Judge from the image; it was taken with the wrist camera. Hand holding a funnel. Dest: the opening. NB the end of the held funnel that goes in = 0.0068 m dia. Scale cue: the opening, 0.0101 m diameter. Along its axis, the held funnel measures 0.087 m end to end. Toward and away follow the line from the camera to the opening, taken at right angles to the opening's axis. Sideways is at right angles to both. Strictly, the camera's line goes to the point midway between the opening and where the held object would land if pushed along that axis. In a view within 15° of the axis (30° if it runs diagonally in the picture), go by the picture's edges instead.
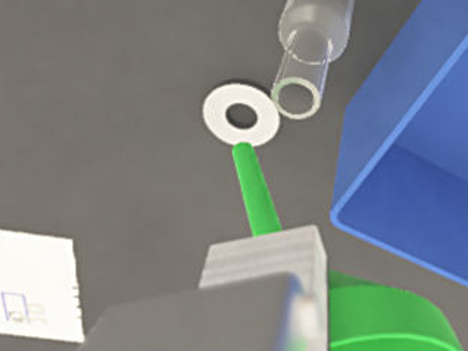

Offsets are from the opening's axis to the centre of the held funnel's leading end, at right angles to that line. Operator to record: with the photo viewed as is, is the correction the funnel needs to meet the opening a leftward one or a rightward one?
Rightward

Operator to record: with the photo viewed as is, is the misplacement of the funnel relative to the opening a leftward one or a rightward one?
Leftward

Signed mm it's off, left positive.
9.2 mm

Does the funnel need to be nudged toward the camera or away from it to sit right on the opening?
Toward it

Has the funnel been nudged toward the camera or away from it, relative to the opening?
Away from it

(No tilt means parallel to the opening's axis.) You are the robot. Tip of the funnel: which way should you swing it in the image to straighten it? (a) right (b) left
a
